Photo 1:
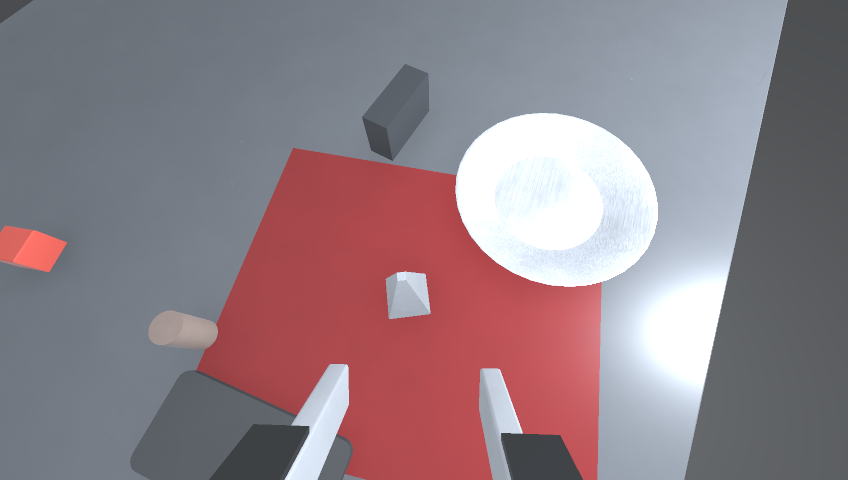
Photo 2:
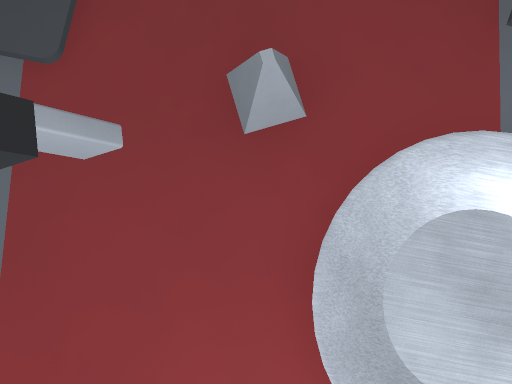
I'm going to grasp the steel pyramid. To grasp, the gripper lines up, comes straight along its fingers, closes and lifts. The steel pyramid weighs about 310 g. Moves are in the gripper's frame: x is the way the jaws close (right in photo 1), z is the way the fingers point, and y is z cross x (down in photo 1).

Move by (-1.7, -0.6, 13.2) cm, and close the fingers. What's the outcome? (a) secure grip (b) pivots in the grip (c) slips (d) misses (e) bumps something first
a

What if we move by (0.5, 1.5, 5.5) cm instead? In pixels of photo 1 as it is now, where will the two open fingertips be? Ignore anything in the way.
(378, 361) and (476, 363)

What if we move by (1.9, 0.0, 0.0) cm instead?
(386, 386) and (518, 390)
